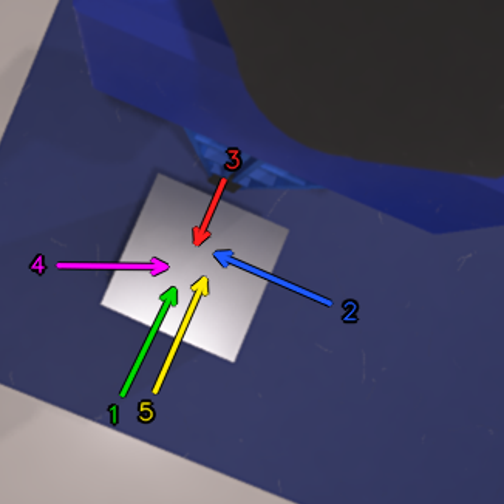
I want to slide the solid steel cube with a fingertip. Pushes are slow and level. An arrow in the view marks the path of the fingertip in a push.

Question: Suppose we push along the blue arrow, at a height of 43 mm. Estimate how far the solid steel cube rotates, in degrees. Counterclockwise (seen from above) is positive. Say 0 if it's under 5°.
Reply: 13
